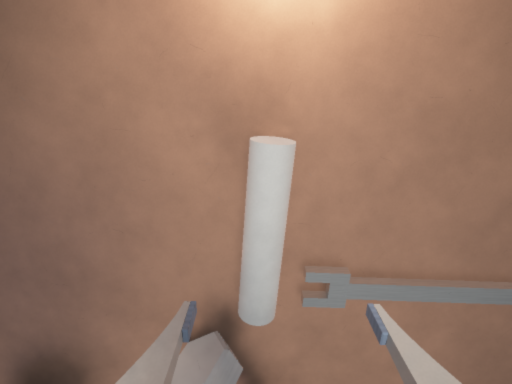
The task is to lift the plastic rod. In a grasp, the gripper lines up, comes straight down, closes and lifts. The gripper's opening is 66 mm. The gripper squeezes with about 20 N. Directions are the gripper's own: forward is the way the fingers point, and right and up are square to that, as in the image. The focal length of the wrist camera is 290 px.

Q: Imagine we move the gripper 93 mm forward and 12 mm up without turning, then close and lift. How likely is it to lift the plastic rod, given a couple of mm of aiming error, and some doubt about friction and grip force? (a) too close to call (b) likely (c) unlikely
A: c

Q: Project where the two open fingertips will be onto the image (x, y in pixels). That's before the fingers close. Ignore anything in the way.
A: [222, 194] and [319, 195]
